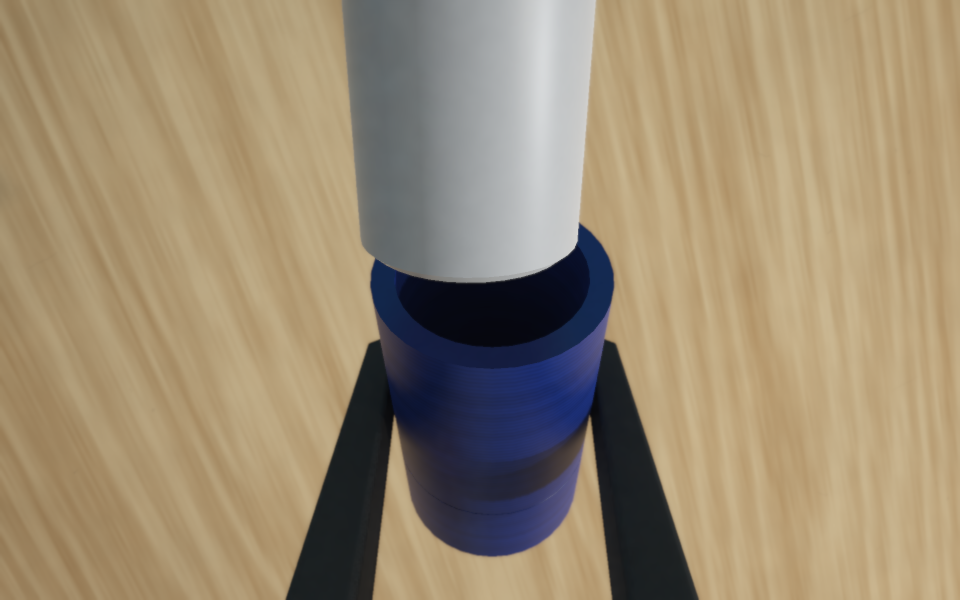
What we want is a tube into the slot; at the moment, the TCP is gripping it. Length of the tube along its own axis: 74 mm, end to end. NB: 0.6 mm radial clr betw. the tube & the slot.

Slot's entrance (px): [492, 271]
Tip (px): [469, 241]
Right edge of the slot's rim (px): [589, 270]
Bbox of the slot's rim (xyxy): [394, 210, 589, 346]
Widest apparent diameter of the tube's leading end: 193 px
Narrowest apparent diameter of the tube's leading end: 72 px
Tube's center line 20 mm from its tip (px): [469, 36]
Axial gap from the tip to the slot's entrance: 9.3 mm
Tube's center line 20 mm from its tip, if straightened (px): [463, 59]
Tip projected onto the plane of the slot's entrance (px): [471, 302]
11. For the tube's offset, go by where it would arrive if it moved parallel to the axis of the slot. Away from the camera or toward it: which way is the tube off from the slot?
toward
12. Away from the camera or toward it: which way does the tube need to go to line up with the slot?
away
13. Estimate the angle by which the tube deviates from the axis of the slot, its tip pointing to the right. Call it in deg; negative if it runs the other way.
-1.3
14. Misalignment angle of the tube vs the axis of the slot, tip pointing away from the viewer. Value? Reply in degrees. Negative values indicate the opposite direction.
-20.0
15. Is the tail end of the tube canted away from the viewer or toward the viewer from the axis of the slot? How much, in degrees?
Away, 20.0°
